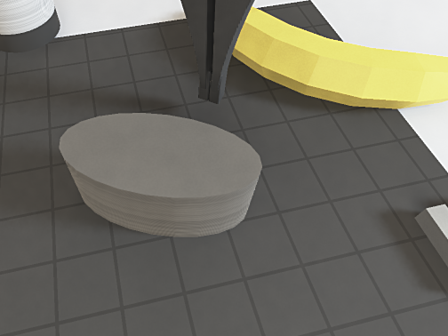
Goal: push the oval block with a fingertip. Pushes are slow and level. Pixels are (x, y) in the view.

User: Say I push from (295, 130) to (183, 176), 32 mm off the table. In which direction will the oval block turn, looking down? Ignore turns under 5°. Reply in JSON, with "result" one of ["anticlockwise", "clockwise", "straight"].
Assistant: {"result": "clockwise"}
